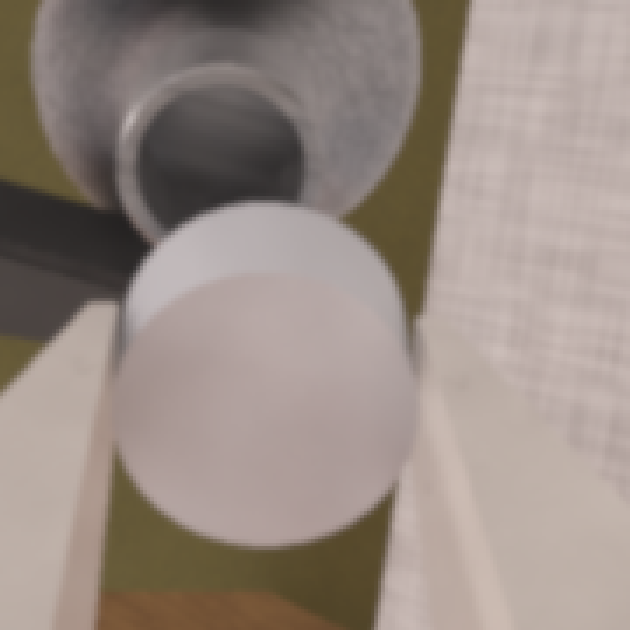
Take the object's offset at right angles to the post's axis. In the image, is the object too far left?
No
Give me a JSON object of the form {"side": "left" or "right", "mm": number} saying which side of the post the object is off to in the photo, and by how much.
{"side": "right", "mm": 3.4}
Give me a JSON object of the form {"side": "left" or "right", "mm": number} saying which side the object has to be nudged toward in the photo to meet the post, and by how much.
{"side": "left", "mm": 3.4}
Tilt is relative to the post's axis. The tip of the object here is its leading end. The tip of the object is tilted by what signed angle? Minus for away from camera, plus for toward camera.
+4°
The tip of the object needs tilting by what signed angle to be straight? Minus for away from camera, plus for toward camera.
-4°
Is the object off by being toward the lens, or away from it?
Away from the lens, 13.1 mm.
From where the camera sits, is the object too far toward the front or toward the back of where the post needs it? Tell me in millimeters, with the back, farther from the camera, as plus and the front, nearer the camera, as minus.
+13.1 mm
